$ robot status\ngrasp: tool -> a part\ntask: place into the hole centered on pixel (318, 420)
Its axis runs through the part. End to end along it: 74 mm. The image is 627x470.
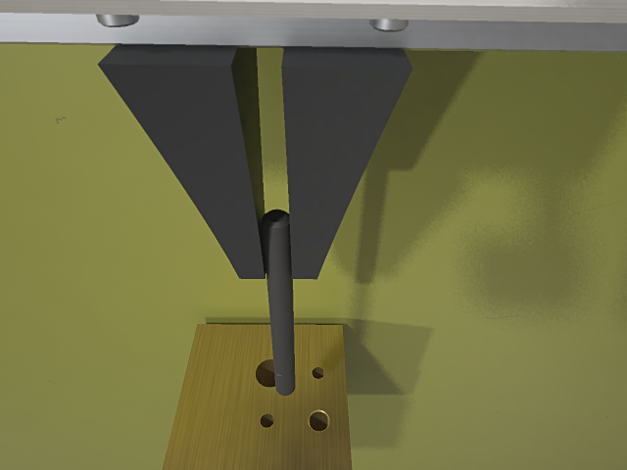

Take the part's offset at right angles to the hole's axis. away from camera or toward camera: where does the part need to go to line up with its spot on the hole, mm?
away from camera, 1 mm
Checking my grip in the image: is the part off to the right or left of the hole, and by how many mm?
Left, 12 mm
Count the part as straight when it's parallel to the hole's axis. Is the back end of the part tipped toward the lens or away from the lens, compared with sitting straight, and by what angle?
Away from the lens, 2°
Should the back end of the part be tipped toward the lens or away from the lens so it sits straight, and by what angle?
Toward the lens, 2°
